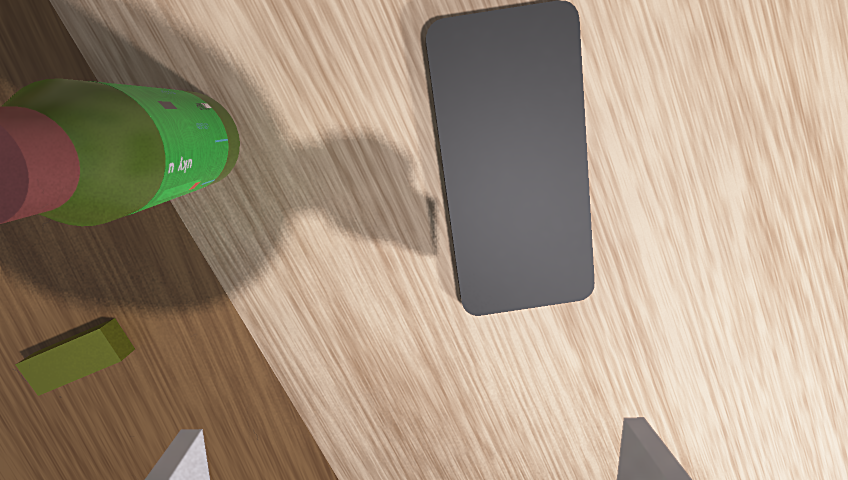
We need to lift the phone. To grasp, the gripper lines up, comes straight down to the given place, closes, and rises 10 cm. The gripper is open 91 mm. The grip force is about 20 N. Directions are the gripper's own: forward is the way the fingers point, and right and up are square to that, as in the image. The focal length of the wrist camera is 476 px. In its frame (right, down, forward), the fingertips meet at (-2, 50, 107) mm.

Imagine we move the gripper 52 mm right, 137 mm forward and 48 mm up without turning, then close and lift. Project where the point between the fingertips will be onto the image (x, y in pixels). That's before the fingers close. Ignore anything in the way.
(520, 172)

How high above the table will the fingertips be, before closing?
5 mm

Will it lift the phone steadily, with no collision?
Yes

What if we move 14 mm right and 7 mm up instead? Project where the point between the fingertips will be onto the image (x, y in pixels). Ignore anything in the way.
(476, 435)
